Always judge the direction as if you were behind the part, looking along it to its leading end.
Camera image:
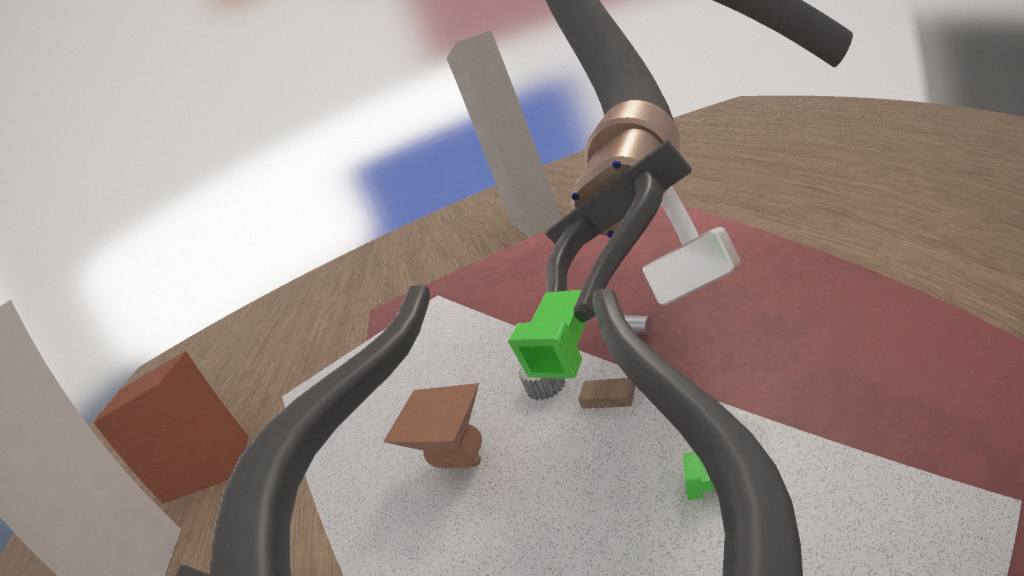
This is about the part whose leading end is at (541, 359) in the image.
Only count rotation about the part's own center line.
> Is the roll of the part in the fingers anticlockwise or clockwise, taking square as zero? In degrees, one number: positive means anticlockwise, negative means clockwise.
25

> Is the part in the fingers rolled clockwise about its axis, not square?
no
